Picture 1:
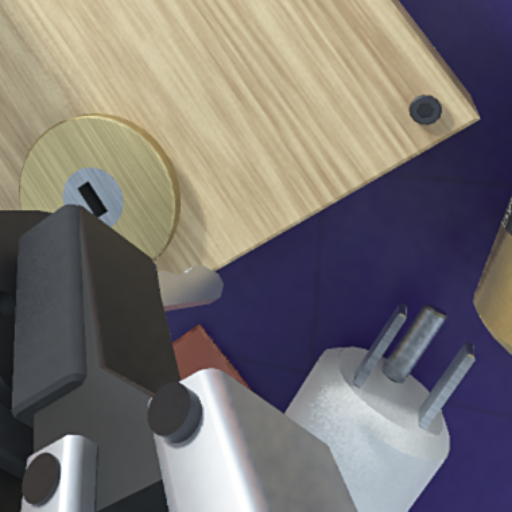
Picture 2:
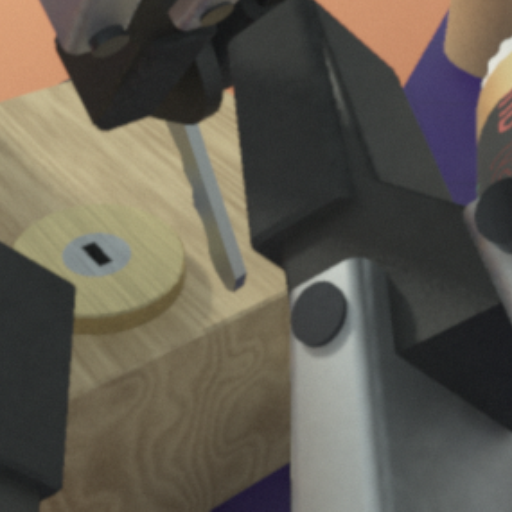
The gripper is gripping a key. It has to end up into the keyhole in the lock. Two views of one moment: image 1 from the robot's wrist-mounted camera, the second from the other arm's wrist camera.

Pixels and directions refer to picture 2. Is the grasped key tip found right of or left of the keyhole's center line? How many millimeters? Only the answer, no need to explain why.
right, 23.5 mm
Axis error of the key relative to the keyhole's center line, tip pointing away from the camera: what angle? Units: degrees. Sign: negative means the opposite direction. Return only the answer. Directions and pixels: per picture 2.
-12
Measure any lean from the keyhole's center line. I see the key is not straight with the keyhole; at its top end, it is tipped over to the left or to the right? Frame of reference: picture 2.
It is tipped to the left.
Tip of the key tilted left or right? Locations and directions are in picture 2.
Right
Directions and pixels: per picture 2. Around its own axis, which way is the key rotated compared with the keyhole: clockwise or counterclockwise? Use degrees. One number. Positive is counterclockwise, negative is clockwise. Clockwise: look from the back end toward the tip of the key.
1
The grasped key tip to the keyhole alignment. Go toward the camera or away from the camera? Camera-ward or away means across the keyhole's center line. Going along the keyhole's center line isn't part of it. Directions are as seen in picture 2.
away
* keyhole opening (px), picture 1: [92, 199]
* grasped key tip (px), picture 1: [216, 282]
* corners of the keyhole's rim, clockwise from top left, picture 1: [77, 188], [88, 180], [108, 211], [96, 218]
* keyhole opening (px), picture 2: [96, 254]
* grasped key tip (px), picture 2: [235, 287]
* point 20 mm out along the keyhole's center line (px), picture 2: [92, 156]
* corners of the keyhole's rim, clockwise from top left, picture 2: [80, 247], [94, 241], [113, 261], [99, 267]
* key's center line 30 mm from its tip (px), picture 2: [179, 118]
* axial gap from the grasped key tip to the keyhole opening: 3.0 mm
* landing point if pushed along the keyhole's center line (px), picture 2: [235, 302]
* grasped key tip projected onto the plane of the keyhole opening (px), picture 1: [220, 277]
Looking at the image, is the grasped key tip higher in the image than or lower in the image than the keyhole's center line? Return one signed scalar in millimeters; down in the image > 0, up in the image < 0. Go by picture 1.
11.2
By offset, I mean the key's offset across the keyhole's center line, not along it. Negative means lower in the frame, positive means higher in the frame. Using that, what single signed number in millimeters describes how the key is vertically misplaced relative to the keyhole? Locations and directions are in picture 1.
-11.2 mm
